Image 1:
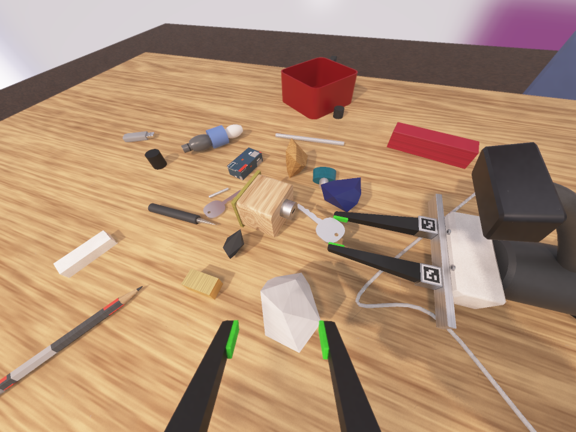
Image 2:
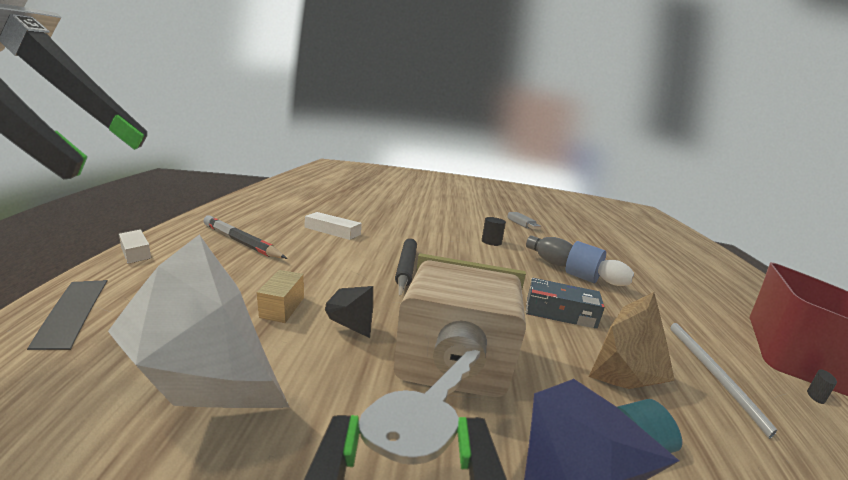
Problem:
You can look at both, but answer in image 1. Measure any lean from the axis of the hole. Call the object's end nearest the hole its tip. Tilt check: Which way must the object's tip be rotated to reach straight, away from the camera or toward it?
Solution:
The tip must be rotated 13° toward the camera.

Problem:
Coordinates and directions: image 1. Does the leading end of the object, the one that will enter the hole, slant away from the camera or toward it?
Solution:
away

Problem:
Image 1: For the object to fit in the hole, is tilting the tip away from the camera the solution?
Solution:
No

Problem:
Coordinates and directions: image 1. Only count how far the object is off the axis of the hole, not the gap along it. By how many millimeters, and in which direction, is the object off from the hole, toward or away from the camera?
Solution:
1.1 mm toward the camera

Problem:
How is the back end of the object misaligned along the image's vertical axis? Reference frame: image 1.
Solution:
Tilted down

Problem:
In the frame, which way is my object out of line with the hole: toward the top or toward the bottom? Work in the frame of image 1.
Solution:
top

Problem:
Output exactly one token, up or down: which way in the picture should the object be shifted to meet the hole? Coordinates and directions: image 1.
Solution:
down

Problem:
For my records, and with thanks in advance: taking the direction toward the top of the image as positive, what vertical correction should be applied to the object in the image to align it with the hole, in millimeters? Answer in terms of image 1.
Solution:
-8.7 mm
